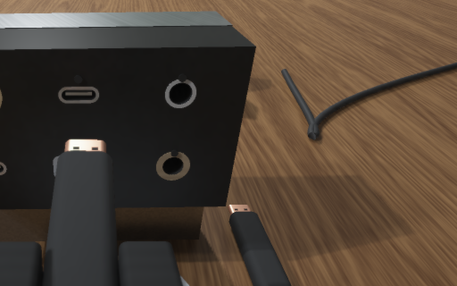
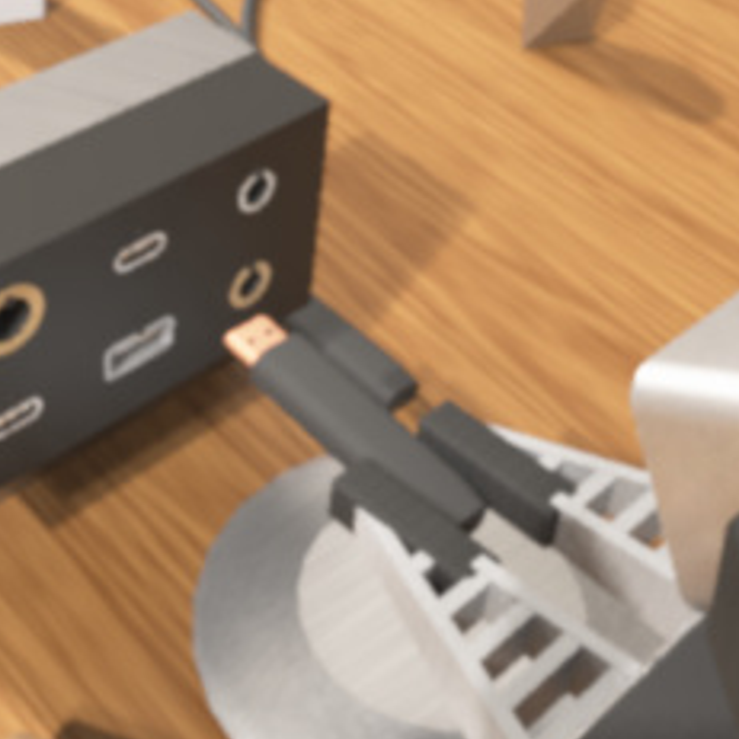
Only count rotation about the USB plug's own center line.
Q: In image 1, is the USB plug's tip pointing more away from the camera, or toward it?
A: away
